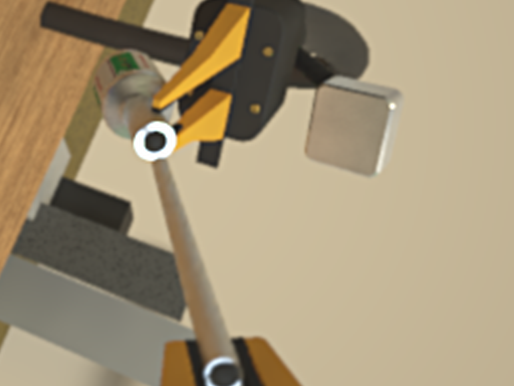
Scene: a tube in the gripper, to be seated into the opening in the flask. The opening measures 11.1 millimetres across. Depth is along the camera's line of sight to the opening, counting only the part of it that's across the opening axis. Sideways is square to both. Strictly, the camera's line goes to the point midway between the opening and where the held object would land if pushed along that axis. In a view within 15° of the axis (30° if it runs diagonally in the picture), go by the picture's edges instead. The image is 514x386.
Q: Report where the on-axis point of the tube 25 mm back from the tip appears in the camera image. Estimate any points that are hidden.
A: (166, 184)
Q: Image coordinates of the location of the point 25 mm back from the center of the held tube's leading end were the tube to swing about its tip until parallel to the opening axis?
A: (175, 197)
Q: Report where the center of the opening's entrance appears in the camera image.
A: (155, 141)
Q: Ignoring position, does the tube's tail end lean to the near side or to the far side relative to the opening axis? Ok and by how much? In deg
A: 14° to the near side
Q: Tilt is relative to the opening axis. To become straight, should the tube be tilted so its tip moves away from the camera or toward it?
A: It should be tilted so its tip moves toward the camera.
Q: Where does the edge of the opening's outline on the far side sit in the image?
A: (160, 152)
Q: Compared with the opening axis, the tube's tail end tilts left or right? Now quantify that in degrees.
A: 2° left
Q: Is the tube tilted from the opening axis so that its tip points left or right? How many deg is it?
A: 2° right
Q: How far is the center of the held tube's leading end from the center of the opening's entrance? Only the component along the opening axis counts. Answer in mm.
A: 19.0 mm
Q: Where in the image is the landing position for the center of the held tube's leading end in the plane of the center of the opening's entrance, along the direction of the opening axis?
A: (150, 143)
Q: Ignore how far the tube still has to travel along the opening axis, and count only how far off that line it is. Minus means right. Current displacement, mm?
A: 2.2 mm
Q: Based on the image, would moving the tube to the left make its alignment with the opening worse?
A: Yes
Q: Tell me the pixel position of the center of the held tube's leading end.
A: (160, 164)
